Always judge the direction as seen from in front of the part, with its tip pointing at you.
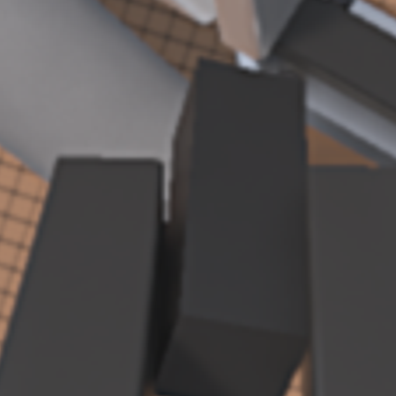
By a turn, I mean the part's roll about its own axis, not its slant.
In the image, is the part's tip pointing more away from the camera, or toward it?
away
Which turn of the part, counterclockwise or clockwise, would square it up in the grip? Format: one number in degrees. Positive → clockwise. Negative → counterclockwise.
14
